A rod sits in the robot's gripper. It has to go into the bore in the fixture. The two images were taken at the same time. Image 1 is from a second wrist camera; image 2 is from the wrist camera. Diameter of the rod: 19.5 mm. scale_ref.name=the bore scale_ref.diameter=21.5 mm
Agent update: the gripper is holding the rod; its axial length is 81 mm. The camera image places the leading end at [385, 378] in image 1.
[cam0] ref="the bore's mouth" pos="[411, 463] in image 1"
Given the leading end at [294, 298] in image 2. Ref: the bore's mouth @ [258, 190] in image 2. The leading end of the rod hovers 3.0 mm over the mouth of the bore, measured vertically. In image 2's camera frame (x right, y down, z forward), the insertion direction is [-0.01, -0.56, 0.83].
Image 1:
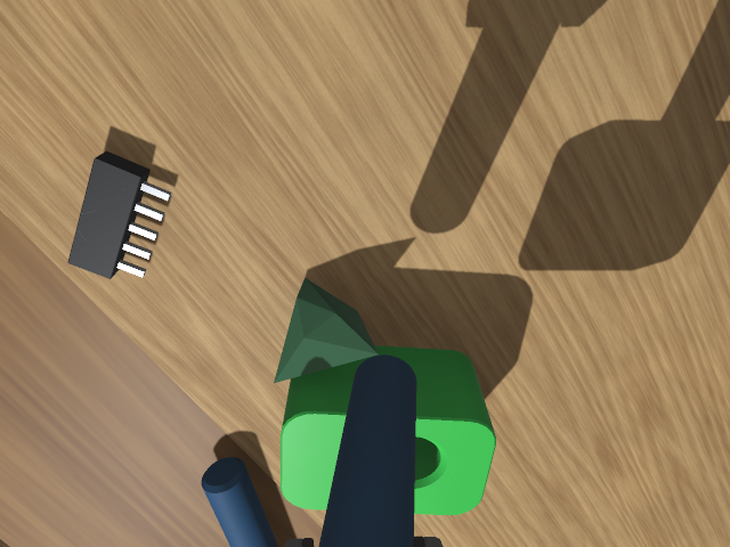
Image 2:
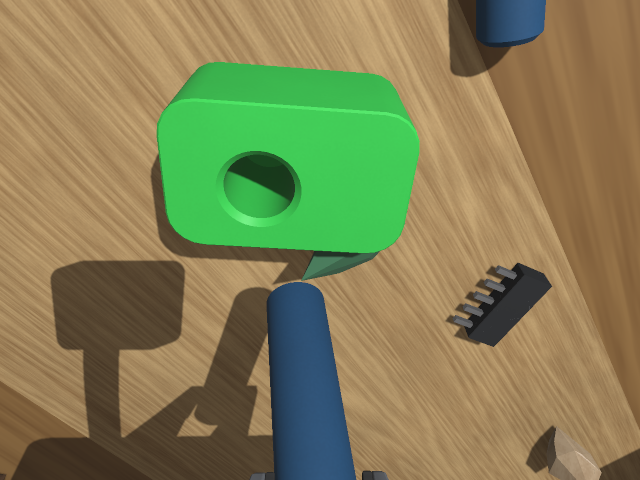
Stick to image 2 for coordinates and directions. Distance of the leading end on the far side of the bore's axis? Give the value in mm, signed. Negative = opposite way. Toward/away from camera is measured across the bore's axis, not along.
38.2
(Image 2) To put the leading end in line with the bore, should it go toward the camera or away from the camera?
toward
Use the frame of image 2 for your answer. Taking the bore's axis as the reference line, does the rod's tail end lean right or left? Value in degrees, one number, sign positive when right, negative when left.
7
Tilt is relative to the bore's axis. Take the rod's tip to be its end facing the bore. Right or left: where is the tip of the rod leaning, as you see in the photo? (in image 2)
left
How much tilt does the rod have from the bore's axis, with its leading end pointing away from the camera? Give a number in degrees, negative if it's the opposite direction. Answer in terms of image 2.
-4
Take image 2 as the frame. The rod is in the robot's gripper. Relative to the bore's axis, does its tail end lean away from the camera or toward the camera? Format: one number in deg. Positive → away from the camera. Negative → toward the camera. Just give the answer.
4
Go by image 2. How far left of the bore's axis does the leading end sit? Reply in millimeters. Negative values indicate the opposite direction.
-15.0
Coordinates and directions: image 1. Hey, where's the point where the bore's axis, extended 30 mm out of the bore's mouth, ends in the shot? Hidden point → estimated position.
[419, 540]
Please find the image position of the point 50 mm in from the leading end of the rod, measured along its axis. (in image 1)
[371, 502]
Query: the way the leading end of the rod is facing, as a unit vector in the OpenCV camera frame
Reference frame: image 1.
[0.10, -0.38, 0.92]
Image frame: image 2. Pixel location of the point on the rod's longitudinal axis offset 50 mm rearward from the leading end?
[310, 437]
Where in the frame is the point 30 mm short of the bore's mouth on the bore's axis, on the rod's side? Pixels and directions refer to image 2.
[247, 248]
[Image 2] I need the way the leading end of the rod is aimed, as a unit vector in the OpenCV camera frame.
[-0.12, -0.62, 0.78]
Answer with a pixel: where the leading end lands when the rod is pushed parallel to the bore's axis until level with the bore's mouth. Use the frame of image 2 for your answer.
[295, 293]
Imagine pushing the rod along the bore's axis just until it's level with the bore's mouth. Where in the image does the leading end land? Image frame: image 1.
[385, 372]
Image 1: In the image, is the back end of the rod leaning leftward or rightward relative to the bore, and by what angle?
Leftward, 6°
